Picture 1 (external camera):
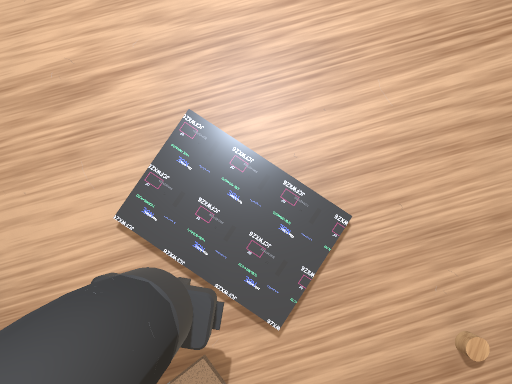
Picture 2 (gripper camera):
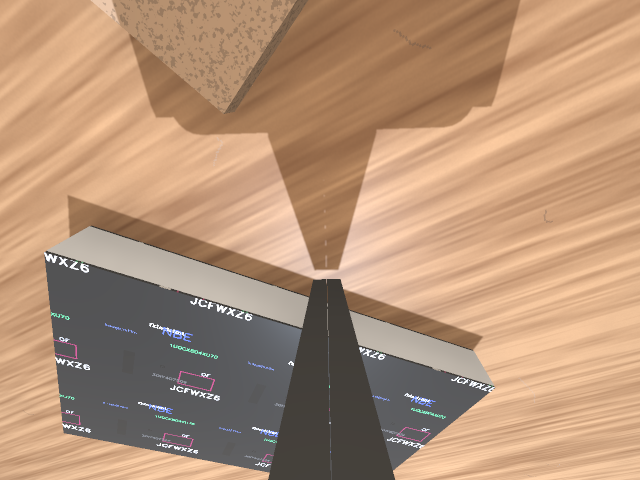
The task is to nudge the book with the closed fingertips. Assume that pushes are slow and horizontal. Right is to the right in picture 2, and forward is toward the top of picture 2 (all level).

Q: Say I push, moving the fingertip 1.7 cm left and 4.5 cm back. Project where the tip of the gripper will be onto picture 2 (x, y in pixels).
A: (292, 359)

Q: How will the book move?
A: It slides along with almost no turn.
